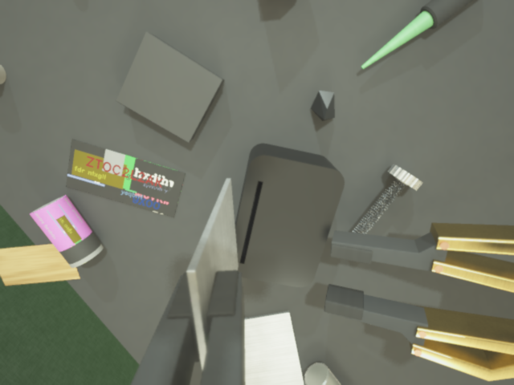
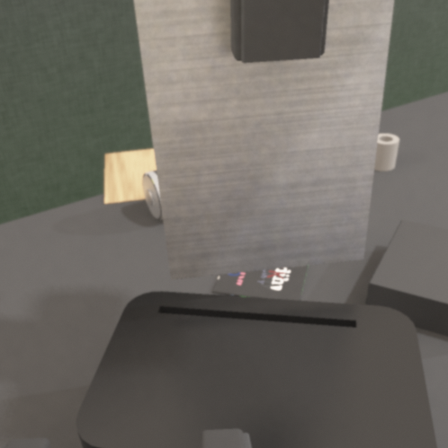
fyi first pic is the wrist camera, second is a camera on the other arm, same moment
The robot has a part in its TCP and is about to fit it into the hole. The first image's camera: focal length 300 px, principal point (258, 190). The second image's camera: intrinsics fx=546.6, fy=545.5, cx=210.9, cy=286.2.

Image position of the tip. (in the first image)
(232, 224)
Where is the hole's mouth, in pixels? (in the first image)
(250, 224)
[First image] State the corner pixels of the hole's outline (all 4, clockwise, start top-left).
(257, 180), (263, 181), (244, 264), (239, 263)
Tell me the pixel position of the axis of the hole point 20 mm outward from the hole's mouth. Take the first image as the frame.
(250, 239)
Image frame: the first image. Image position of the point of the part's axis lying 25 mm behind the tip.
(227, 245)
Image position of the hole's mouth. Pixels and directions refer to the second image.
(254, 316)
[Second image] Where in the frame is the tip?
(267, 267)
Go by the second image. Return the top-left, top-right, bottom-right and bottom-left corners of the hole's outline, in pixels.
(160, 306), (356, 320), (356, 327), (157, 312)
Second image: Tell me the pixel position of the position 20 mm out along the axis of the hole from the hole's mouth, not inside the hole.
(254, 265)
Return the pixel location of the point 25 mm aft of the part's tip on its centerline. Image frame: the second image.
(266, 196)
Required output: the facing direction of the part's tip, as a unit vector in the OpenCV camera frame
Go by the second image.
[0.07, 0.81, 0.59]
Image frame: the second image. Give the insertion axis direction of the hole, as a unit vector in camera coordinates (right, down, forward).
[0.05, 0.78, 0.62]
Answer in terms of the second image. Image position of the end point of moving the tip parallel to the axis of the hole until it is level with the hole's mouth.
(266, 293)
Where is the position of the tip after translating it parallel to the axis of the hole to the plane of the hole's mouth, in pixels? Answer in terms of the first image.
(233, 217)
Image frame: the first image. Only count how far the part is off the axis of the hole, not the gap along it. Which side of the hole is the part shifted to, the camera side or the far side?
The camera side, 3.9 mm.
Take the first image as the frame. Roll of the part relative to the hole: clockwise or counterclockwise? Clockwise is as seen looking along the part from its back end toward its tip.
counterclockwise
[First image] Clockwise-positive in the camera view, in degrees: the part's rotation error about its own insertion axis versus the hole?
-15°
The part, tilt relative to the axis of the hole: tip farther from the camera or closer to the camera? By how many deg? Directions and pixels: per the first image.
1° closer
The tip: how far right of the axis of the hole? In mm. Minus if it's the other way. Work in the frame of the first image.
-11.7
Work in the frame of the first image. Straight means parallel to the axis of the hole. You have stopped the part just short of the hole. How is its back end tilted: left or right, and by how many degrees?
Left, 2°
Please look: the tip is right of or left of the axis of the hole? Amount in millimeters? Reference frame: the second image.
3.8 mm right
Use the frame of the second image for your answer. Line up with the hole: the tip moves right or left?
left
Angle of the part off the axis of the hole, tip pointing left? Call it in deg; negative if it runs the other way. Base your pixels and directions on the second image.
-1
